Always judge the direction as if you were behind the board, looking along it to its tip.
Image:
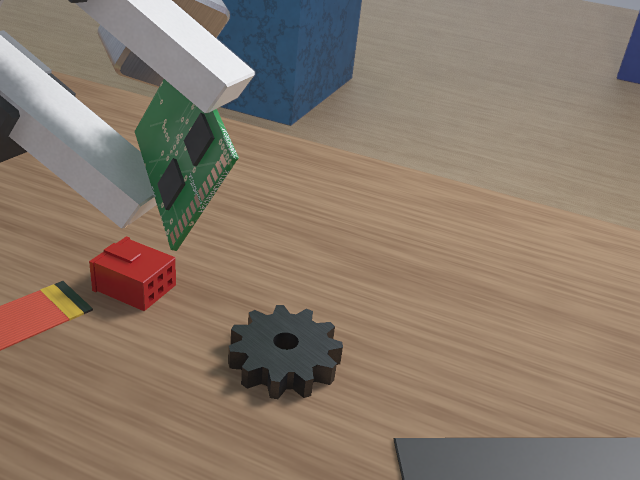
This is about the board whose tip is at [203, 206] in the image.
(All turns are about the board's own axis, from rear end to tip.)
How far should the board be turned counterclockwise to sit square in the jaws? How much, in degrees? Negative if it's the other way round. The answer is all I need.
5

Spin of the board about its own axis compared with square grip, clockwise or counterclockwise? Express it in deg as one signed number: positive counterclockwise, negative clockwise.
-5
